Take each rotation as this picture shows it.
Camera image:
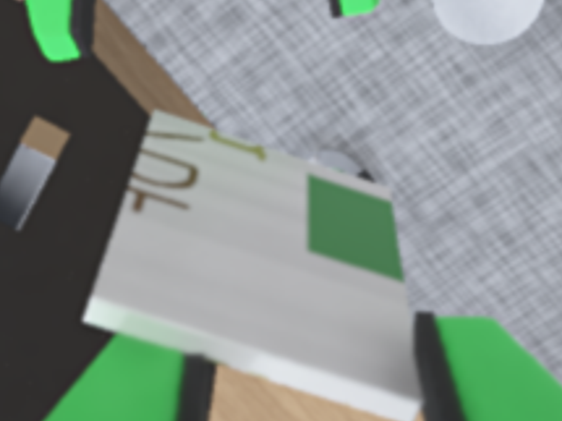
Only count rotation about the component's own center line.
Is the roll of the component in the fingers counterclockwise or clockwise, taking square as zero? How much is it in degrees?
19° clockwise
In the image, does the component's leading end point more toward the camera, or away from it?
Away
